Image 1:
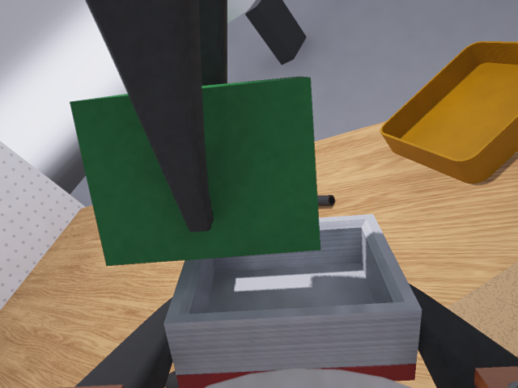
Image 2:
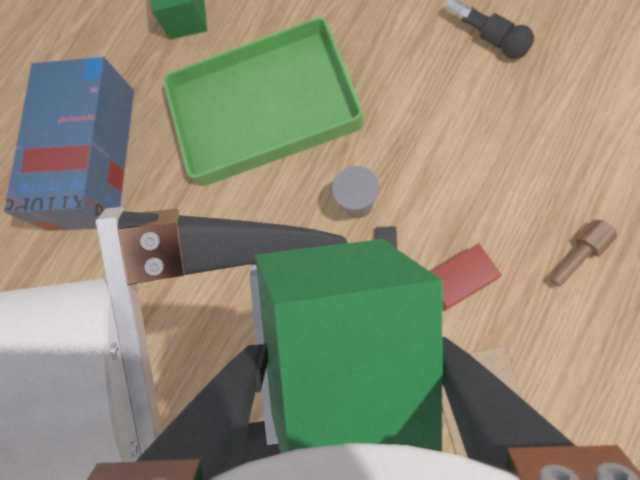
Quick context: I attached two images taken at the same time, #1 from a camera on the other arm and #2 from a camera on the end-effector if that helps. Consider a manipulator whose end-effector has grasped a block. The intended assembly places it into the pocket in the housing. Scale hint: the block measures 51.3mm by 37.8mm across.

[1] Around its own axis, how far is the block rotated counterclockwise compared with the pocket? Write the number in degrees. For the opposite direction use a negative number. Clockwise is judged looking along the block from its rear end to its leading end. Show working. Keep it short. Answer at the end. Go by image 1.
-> Across its leading end, its midline runs from [132, 235] to [313, 221]
Matched to the pocket, that would run from [132, 235] to [313, 221]
So it's rolled about 0°
=> 0
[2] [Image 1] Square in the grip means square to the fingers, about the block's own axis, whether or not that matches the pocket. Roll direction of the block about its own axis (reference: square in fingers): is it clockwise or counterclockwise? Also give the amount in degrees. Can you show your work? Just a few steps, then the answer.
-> Across its leading end, its midline runs from [132, 235] to [313, 221]
Square in the fingers, that would run from [132, 235] to [313, 221]
So it's rolled about 0°
=> 0°
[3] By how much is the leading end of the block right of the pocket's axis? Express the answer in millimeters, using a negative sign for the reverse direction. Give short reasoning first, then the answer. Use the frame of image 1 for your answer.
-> Leading end at [221, 228], pocket at [286, 259]
Gap along the axis ≈ 13.0 mm
Pushed straight in, it lands at [227, 267]
Its miss has a component of 59.6 px left
Scale that way ≈ 3.38 px/mm
Offset = 59.6 / 3.38 = 17.6 mm
=> -17.6
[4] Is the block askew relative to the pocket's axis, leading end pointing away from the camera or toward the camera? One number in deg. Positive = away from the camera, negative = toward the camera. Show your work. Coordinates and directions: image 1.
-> Leading end at [221, 228]
30 mm back along its center line: [207, 121]
If it were straight, that would be at [206, 124]
The difference has a component of 4.3 px away from the camera
At about 1.0 px/mm, that's 4.3 / 1.0 = 4.3 mm
Its rear end leans asin(4.3 / 30) = 8° that way, so its leading end points toward the camera
=> -8
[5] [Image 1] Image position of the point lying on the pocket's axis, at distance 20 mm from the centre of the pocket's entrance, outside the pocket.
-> [282, 199]
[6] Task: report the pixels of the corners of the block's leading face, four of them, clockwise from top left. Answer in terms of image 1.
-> [151, 213], [307, 201], [320, 250], [106, 266]
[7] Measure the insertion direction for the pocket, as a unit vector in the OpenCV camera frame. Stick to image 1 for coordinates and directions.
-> [0.09, 0.91, 0.42]
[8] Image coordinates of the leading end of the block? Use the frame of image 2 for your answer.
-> [325, 328]
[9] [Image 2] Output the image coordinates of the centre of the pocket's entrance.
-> [331, 358]
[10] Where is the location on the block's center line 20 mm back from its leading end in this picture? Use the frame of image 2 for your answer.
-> [343, 358]
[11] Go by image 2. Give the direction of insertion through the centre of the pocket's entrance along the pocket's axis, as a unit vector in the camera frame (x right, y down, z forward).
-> [-0.09, -0.26, 0.96]
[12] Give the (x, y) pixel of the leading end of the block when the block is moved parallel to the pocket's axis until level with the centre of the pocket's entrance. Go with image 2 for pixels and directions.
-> [321, 310]
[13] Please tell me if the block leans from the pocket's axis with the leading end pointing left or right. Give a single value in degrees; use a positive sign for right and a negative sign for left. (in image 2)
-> -8
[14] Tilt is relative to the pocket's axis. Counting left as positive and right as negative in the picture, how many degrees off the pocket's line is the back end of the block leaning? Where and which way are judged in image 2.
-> -8°
